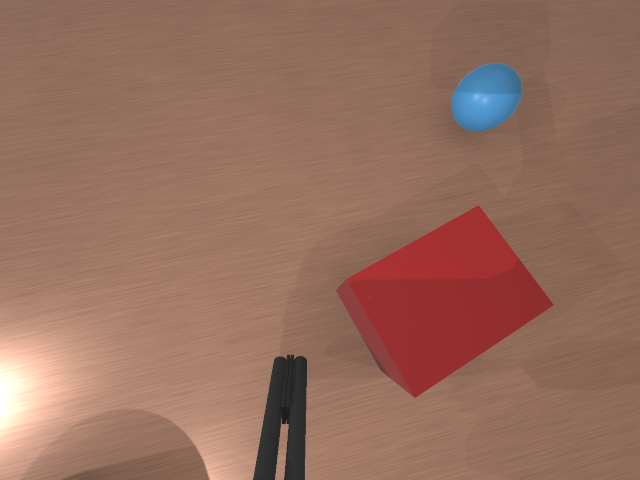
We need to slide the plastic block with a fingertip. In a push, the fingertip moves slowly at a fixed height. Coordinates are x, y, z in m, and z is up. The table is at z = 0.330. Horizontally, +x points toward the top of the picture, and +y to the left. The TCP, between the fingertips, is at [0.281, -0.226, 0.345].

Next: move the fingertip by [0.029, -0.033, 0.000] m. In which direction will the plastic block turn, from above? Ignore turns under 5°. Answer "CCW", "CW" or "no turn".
CW
